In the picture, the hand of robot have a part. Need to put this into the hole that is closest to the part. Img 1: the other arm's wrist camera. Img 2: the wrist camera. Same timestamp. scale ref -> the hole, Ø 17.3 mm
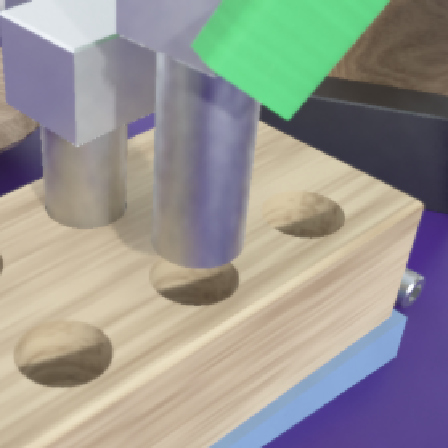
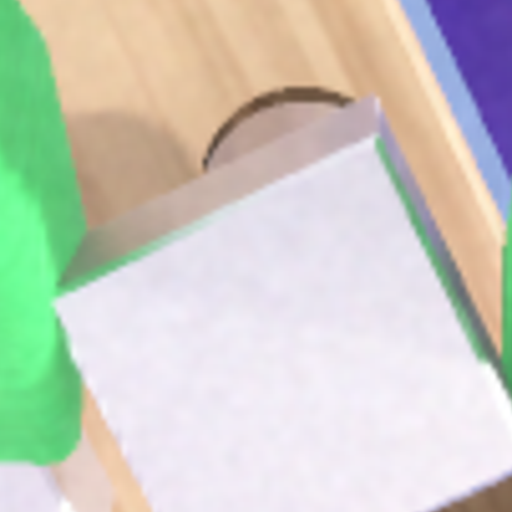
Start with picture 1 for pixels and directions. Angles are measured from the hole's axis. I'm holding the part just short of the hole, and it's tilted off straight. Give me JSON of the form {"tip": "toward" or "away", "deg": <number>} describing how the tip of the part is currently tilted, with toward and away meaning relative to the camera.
{"tip": "toward", "deg": 2}

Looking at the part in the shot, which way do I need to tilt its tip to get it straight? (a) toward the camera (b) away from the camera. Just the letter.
b
